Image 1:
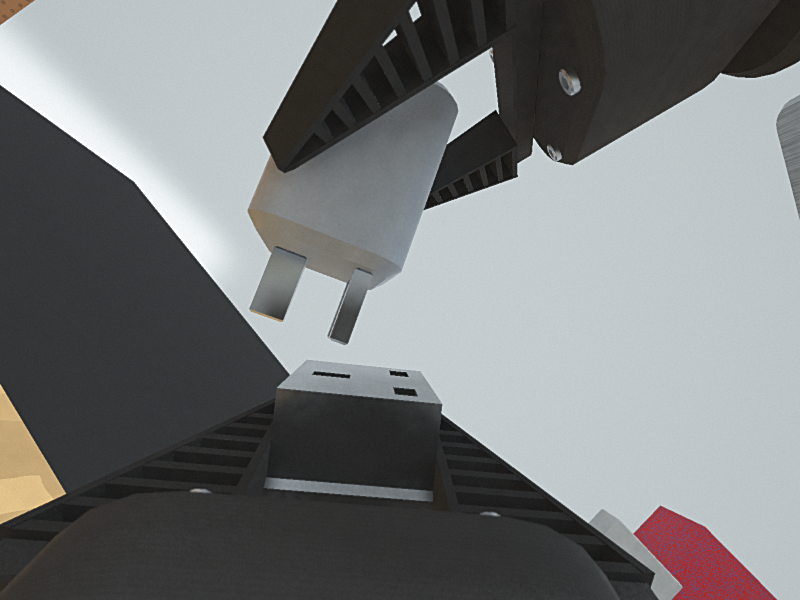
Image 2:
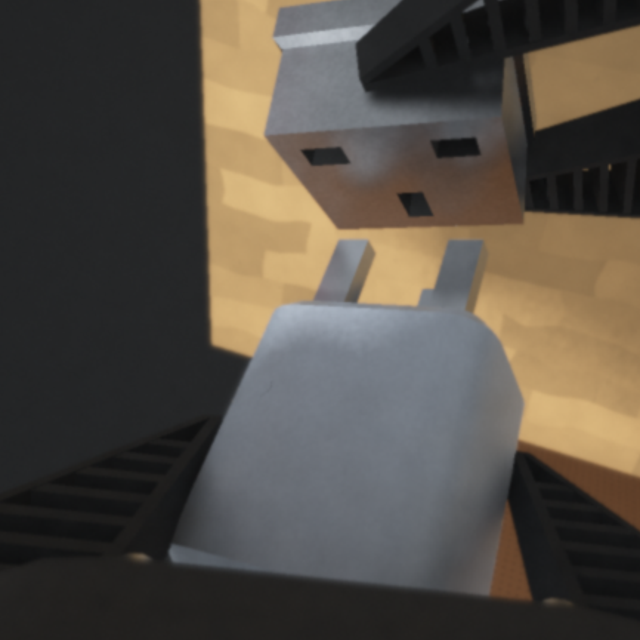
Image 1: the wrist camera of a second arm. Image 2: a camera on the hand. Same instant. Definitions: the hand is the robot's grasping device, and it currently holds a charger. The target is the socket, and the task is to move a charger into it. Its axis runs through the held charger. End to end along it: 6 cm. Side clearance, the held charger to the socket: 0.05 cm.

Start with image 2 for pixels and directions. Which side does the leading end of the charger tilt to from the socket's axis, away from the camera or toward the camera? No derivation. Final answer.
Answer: away
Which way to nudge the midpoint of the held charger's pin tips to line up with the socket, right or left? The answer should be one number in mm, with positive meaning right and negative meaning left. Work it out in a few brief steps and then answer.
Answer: Leading end at (427, 276), socket at (404, 183)
Gap along the axis ≈ 10.4 mm
Pushed straight in, it lands at (432, 227)
Its miss has a component of 31.9 px right
Scale that way ≈ 5.36 px/mm
Offset = 31.9 / 5.36 = 6.0 mm
So: -6.0
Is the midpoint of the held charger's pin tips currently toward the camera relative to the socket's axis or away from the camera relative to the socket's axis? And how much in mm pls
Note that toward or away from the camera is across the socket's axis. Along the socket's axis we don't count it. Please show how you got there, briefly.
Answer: Image 2: leading end at (427, 276), socket at (404, 183)
Image 1: leading end at (297, 327), socket at (362, 377)
Let g be the gap along the axis, d the offset away from image 2's camera, and s the offset to the right in image 2
s ≈ 5.9 mm
In image 2 it looks 16.8 mm out along the axis: 0.86 g + 0.51 d - 0.02 s = 16.8
In image 1 it looks -16.7 mm across the axis (right is positive): -0.95 d - 0.3 s = -16.7
Solving: g = 10.4 mm, d = 15.7 mm
So: away, 15.7 mm
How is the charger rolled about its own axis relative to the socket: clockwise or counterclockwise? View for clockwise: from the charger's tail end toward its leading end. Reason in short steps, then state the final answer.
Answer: Across its leading end, its midline runs from (362, 274) to (498, 278)
Matched to the socket, that would run from (359, 270) to (499, 283)
So it's rolled about 6° counterclockwise
So: counterclockwise
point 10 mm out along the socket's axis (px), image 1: (367, 336)
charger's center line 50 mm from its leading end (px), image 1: (368, 141)
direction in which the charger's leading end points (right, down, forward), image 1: [-0.33, 0.93, -0.13]
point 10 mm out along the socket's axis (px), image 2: (398, 235)
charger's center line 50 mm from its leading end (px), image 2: (343, 543)
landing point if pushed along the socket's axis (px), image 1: (292, 371)
